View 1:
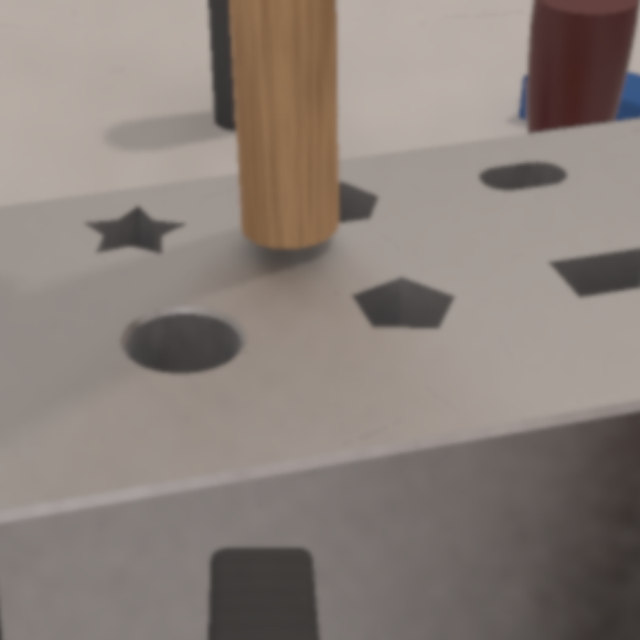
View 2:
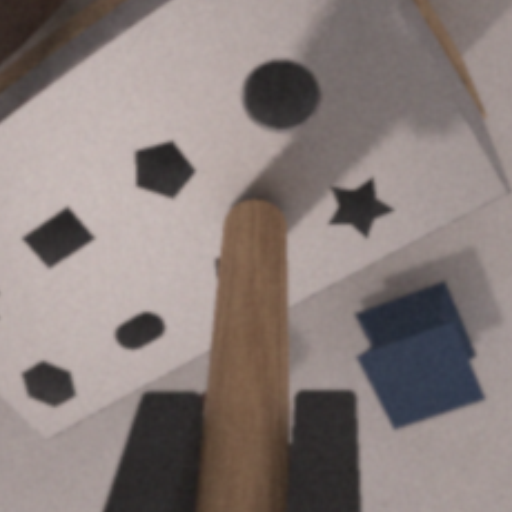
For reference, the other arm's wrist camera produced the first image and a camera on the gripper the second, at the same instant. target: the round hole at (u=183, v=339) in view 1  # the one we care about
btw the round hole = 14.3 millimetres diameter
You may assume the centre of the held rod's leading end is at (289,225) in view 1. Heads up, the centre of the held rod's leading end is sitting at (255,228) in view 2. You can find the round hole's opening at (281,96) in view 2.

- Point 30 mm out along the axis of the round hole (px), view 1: (174,107)
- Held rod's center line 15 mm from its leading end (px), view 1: (286,119)
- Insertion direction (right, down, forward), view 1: [0.02, 0.77, 0.63]
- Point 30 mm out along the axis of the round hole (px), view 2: (272,158)
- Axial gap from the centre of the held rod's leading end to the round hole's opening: 2.0 mm
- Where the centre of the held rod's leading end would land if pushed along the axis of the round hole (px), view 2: (255,223)
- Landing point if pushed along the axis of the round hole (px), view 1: (289,239)
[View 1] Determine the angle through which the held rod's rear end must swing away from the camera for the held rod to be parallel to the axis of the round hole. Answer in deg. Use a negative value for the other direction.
-1
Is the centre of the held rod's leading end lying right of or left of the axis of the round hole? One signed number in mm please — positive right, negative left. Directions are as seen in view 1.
13.8
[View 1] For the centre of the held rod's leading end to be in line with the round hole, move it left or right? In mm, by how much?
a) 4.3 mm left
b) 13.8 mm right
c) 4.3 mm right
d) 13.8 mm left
d
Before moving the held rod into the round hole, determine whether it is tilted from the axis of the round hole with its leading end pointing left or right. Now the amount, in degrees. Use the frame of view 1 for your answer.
2° right
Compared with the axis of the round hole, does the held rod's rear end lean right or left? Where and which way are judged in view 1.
Left
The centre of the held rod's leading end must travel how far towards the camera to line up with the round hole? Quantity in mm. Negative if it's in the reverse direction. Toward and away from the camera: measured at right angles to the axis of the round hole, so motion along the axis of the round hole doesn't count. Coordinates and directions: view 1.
25.0
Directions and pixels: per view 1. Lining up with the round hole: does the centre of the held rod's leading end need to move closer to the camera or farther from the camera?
Closer
